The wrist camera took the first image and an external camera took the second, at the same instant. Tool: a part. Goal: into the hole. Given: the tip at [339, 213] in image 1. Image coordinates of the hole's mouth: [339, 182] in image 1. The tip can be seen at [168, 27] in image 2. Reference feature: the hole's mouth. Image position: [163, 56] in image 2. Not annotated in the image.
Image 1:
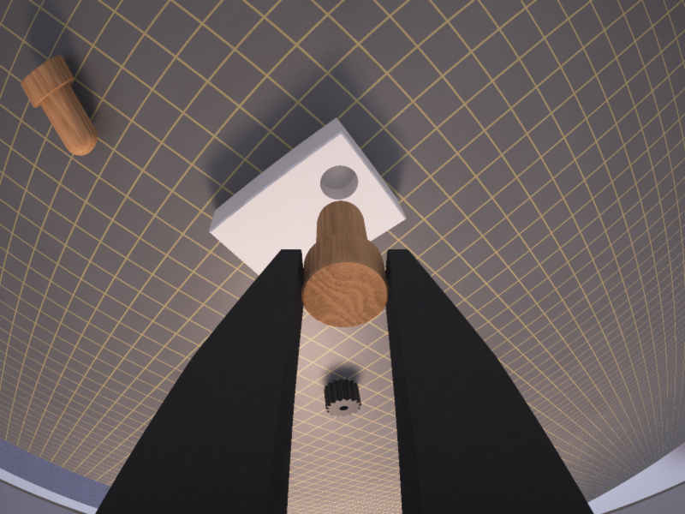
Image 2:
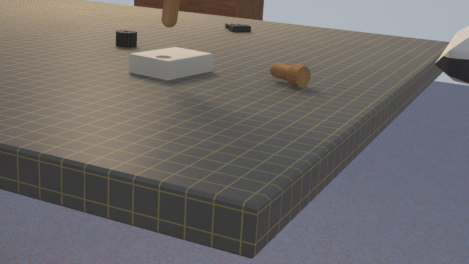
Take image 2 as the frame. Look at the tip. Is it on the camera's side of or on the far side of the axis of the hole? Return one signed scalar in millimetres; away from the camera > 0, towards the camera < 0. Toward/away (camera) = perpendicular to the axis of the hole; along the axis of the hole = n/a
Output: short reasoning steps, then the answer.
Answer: Image 2: tip at [168, 27], hole at [163, 56]
Image 1: tip at [339, 213], hole at [339, 182]
Let g be the gap along the axis, d the offset away from image 2's camera, and s the offset to the right in image 2
s ≈ 3.6 mm
In image 2 it looks 27.0 mm out along the axis: 0.98 g + 0.17 d = 27.0
In image 1 it looks 9.5 mm out along the axis: 0.46 g + 0.79 d - 0.4 s = 9.5
Solving: g = 28.0 mm, d = -2.4 mm
Answer: -2.4
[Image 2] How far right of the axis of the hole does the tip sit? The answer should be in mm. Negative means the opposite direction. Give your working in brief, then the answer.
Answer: Tip at [168, 27], hole at [163, 56]
Gap along the axis ≈ 27.9 mm
Pushed straight in, it lands at [167, 57]
Its miss has a component of 3.9 px right
Scale that way ≈ 1.09 px/mm
Offset = 3.9 / 1.09 = 3.6 mm
Answer: 3.6
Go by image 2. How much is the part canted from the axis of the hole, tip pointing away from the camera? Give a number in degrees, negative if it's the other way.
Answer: 3
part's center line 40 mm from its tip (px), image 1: [345, 293]
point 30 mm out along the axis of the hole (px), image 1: [349, 225]
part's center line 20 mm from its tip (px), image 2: [171, 5]
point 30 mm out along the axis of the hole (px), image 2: [164, 24]
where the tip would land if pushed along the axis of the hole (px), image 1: [331, 175]
